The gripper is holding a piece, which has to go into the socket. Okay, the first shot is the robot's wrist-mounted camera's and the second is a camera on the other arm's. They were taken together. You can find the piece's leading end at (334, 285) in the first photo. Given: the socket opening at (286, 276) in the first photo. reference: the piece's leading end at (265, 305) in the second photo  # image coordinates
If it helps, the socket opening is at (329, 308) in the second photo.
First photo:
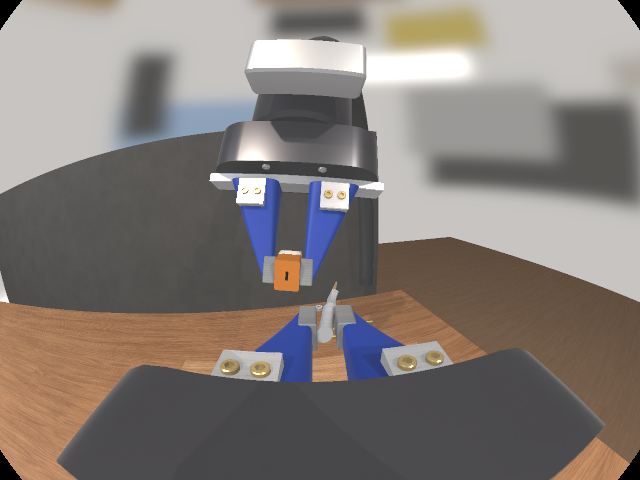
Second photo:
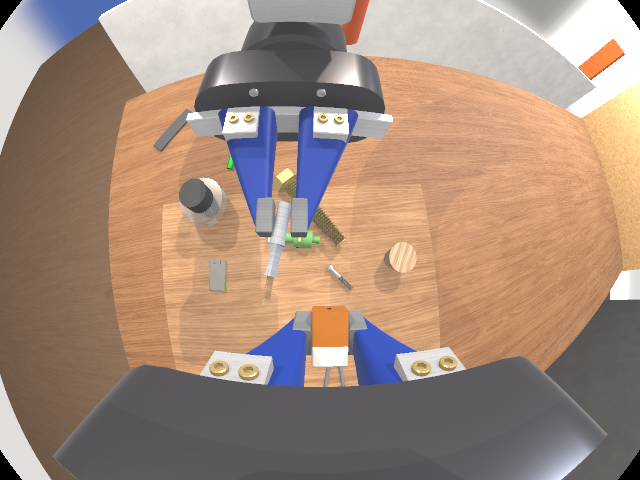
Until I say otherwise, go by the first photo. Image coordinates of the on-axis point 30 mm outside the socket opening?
(280, 298)
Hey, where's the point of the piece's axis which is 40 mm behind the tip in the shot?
(326, 322)
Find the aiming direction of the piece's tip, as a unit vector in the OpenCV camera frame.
[0.15, -0.25, 0.96]
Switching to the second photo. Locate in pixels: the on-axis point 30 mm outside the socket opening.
(329, 240)
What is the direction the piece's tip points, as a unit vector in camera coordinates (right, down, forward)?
[-0.17, 0.96, -0.21]
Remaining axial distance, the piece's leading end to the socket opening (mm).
0.5 mm
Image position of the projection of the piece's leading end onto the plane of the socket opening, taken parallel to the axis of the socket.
(265, 306)
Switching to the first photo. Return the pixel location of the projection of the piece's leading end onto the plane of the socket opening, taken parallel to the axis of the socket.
(334, 284)
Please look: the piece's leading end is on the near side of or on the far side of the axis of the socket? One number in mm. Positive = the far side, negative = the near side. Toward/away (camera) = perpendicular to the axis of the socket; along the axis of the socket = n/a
4.5
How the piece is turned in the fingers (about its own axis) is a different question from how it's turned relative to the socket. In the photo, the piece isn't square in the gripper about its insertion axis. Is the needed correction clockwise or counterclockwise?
Counterclockwise
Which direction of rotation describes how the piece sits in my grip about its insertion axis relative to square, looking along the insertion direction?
Clockwise
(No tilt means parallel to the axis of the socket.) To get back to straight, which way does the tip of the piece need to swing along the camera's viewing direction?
Away from the camera
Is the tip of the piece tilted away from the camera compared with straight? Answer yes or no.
no
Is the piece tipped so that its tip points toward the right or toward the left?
Its tip points toward the right.
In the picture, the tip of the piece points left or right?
right
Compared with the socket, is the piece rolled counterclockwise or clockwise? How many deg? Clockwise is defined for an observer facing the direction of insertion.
Can't tell exactly from this view: probably between 40° clockwise and 10° clockwise. I'd look again from closer, or from another side.
